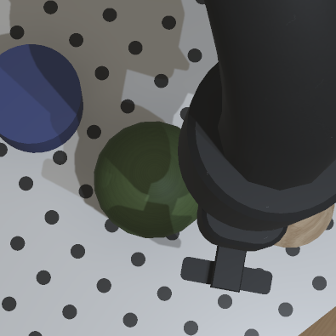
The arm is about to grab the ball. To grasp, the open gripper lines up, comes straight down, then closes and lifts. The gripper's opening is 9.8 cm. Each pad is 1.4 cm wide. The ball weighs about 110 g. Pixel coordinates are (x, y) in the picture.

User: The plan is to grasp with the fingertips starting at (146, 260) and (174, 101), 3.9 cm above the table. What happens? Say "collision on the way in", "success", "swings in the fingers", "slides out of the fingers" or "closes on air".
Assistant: success
